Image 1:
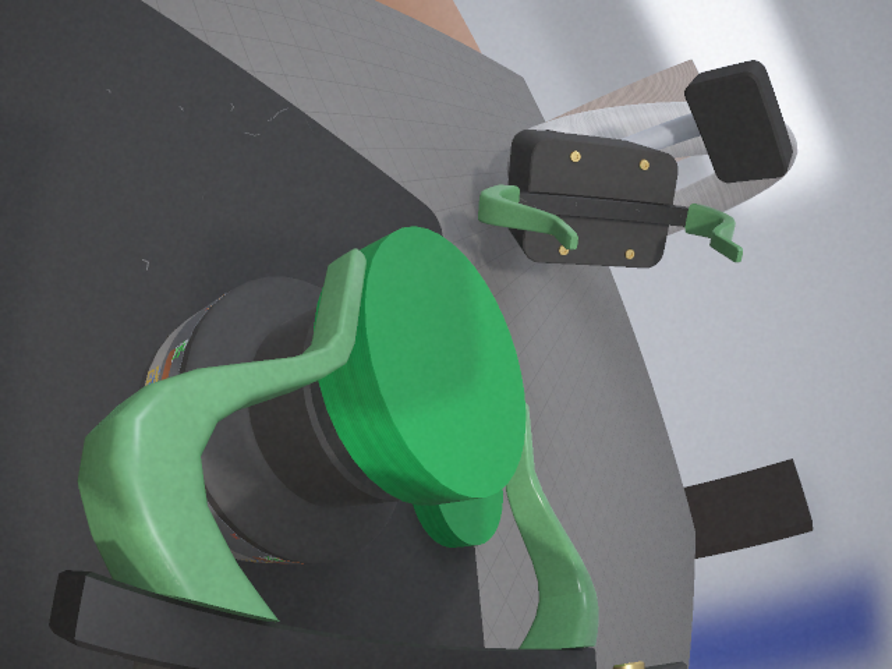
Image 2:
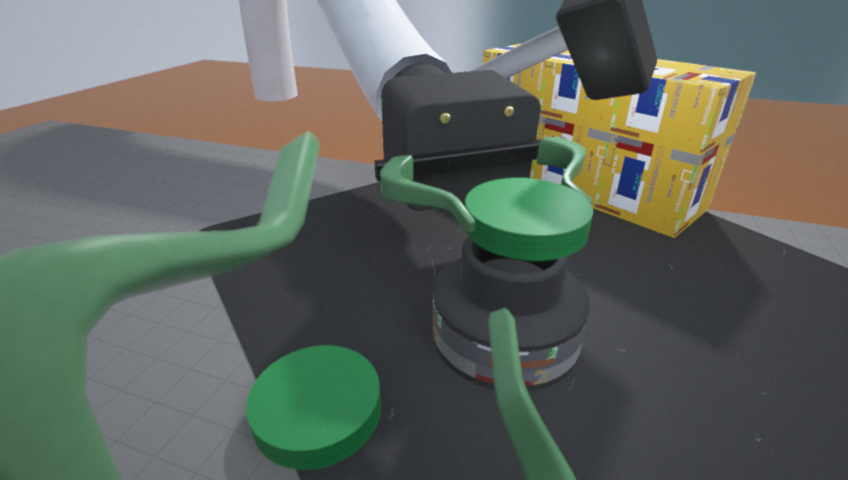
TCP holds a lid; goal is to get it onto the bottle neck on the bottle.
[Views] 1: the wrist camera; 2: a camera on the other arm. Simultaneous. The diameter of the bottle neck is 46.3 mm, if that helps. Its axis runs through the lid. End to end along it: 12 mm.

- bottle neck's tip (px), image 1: (387, 392)
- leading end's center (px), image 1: (412, 373)
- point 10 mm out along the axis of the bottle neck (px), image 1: (424, 380)
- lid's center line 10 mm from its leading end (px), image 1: (454, 359)
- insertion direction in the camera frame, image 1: [-0.82, 0.30, 0.49]
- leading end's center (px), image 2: (524, 227)
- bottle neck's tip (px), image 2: (514, 249)
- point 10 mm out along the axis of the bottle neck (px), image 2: (516, 229)
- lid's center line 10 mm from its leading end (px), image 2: (527, 206)
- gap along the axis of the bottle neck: 10.0 mm
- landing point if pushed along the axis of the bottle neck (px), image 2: (522, 247)
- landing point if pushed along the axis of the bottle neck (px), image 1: (374, 385)
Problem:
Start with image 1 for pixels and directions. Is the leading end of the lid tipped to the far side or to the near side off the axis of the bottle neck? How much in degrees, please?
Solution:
0.0 degrees
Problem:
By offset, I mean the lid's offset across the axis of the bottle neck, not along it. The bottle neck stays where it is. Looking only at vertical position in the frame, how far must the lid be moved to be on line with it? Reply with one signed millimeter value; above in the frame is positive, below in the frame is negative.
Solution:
-2.2 mm
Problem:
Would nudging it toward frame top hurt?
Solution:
Yes
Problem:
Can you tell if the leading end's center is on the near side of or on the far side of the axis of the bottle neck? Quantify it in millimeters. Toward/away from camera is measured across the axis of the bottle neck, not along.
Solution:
3.5 mm to the near side
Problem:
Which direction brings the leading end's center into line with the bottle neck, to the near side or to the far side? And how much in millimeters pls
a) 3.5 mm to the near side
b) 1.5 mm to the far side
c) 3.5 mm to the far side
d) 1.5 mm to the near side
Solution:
c
